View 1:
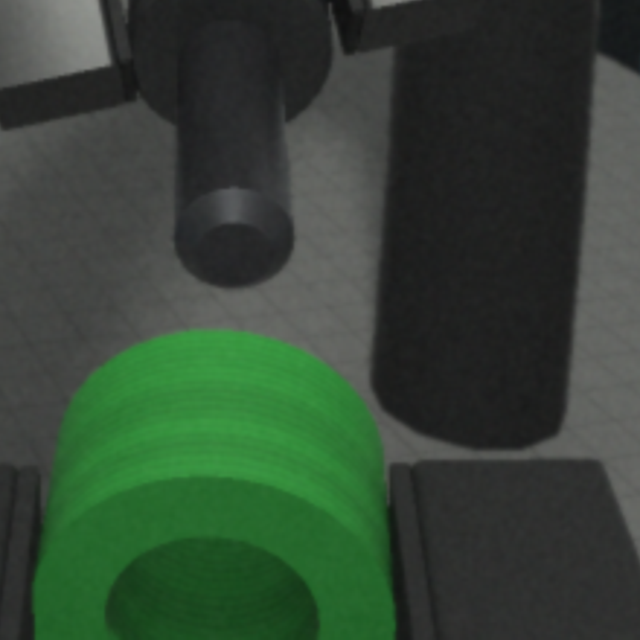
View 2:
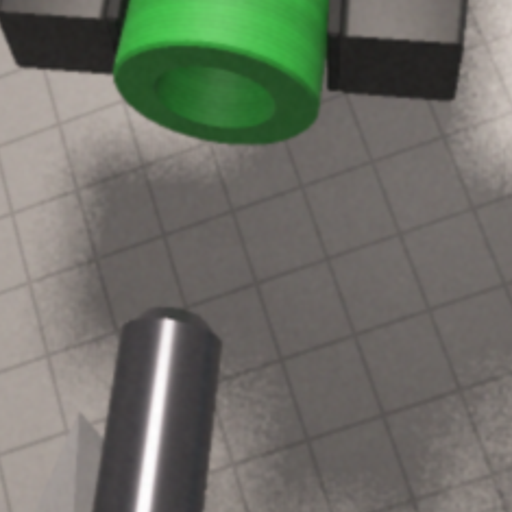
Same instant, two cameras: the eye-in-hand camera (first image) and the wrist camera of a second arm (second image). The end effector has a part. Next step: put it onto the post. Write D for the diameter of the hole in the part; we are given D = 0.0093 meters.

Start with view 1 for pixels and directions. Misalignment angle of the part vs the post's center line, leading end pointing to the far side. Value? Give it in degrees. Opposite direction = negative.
0
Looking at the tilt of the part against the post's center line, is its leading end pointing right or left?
Right
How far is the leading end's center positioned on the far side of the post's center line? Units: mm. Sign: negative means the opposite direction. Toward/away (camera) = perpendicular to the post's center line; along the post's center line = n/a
-1.4
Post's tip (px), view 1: (234, 254)
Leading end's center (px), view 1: (220, 460)
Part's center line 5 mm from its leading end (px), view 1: (215, 546)
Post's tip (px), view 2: (173, 318)
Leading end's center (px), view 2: (214, 98)
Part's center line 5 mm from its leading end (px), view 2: (224, 41)
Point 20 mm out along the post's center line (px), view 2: (207, 66)
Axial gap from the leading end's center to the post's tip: 16.5 mm
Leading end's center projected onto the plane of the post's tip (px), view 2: (186, 312)
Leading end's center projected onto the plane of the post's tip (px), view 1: (217, 233)
